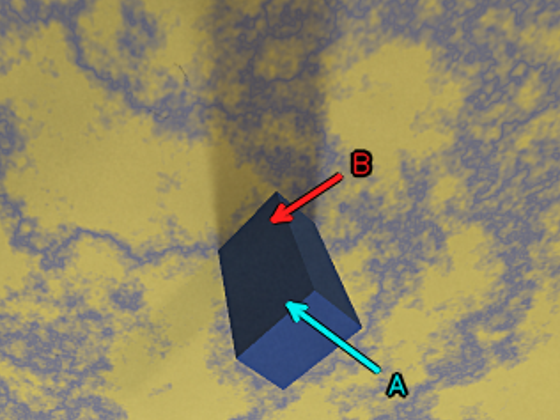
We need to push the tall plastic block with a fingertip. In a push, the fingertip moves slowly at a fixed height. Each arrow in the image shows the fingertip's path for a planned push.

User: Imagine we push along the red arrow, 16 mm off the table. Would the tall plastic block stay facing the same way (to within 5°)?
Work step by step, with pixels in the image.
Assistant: The push goes from (339, 176) to (274, 219).
In the image, it goes mostly left.
The center of mass is at (279, 283). Projected to the push's height, it's at (270, 254).
The push's line passes above the center of mass.
Pushing left, above the center of mass, turns it counterclockwise.
Answer: No
